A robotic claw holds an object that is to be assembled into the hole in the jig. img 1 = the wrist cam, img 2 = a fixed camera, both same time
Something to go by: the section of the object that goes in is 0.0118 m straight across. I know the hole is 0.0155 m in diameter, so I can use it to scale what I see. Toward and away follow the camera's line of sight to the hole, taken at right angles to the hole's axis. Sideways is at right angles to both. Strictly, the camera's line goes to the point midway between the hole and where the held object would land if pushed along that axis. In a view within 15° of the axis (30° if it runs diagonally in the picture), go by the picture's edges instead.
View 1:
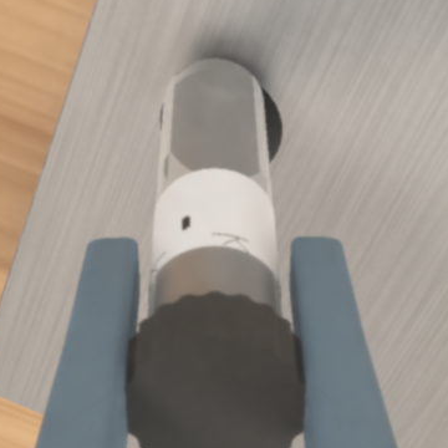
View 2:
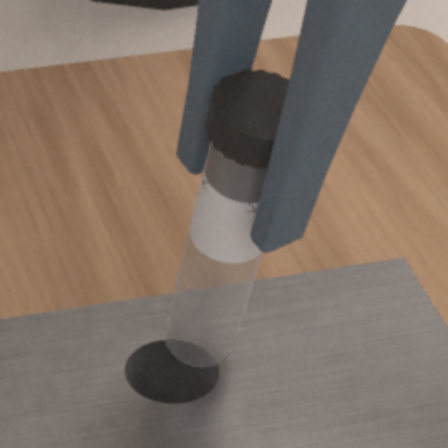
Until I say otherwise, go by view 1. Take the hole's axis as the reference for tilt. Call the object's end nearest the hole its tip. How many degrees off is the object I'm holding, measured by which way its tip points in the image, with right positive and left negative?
-11°
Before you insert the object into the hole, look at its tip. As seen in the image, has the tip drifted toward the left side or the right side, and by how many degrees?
The left side, 11 degrees
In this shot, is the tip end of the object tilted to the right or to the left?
It's tilted to the left.
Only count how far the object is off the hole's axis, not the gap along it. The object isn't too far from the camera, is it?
No, it isn't.
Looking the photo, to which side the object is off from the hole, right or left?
Left
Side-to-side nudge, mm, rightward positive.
2 mm
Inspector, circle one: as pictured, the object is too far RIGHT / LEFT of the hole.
Left
